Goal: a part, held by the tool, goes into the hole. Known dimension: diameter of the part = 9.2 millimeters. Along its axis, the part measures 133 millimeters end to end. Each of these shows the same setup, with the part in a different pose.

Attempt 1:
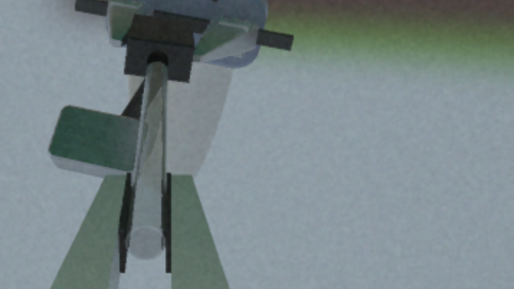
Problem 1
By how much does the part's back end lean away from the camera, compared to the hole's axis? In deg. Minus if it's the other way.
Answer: 0.0
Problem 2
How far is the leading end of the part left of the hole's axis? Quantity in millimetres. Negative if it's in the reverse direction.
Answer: 0.0
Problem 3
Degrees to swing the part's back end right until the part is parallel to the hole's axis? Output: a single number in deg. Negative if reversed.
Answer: 0.0
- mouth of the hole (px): [157, 61]
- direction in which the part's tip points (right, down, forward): [0.00, -0.38, 0.92]

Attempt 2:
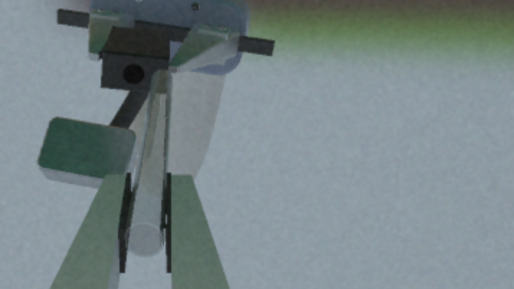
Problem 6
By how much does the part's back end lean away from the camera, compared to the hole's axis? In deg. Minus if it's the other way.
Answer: -1.7
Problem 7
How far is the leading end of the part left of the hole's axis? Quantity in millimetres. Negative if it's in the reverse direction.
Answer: -13.1
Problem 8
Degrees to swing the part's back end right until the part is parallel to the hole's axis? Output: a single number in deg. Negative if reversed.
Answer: +1.3
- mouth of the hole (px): [133, 74]
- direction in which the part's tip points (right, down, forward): [0.02, -0.35, 0.94]

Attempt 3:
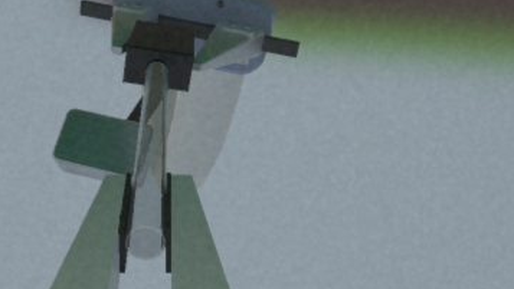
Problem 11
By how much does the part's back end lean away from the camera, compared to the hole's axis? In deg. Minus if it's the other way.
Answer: -0.8
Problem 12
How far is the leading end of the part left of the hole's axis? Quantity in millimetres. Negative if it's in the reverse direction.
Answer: -0.3
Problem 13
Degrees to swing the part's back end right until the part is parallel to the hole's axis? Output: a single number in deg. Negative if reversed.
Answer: -1.9
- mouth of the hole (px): [156, 69]
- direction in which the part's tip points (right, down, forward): [0.00, -0.38, 0.92]
